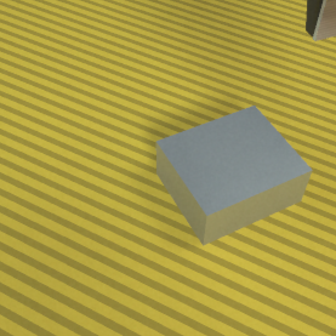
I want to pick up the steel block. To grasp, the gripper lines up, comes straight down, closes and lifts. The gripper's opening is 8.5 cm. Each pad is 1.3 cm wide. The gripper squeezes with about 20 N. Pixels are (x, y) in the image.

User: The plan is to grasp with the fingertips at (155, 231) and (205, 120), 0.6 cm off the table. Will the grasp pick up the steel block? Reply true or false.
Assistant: false
